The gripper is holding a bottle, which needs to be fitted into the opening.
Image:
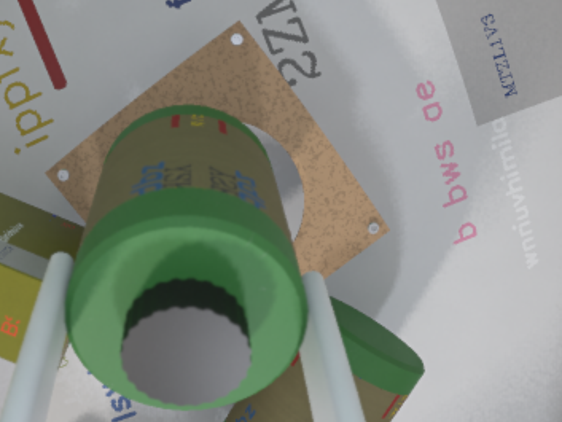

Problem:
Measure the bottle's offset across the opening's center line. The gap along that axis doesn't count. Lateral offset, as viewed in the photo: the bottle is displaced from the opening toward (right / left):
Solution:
Left
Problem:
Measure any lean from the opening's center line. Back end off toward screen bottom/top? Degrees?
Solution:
Toward screen bottom, 17°
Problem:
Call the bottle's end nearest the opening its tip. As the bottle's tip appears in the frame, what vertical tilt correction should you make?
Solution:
Tip tilted down
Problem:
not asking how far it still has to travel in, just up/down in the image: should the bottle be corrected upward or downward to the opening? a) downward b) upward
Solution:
a
